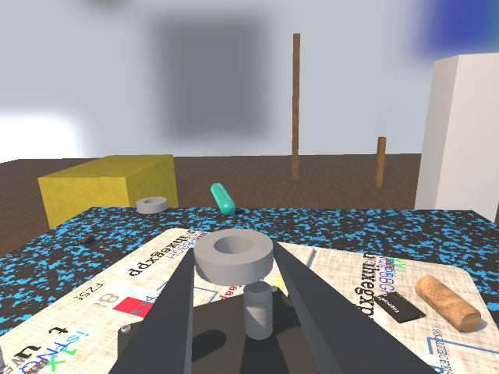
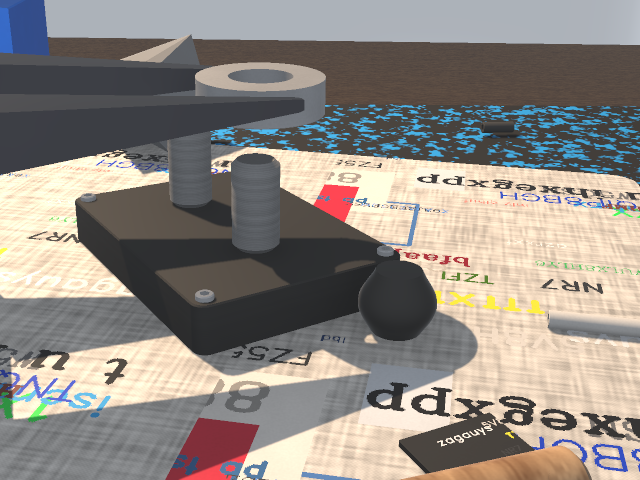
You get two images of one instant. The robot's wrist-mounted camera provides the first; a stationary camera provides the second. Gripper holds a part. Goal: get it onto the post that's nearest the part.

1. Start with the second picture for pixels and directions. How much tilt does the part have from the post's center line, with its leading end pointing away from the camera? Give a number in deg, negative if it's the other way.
0.8

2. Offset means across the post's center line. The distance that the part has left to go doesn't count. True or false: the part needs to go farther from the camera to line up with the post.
False

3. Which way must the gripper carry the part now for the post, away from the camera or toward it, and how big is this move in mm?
Toward the camera, 14.3 mm.

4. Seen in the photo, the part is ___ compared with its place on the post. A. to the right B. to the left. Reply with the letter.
A

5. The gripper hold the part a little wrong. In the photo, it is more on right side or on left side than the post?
Right side
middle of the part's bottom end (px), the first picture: (234, 264)
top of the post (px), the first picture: (257, 286)
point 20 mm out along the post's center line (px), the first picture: (256, 257)
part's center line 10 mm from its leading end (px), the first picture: (233, 249)
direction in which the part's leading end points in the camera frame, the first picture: [0.02, 0.95, 0.31]
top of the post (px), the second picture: (255, 158)
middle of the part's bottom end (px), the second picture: (261, 111)
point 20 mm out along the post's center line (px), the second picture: (255, 104)
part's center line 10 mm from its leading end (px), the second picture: (260, 85)
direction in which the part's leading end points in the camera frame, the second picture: [-0.02, 0.92, 0.40]
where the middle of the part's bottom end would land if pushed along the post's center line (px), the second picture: (261, 147)
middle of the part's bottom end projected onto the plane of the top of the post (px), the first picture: (235, 283)

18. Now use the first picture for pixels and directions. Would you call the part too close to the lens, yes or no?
No

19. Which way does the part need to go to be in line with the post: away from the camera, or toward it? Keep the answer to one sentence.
It needs to go toward the camera.
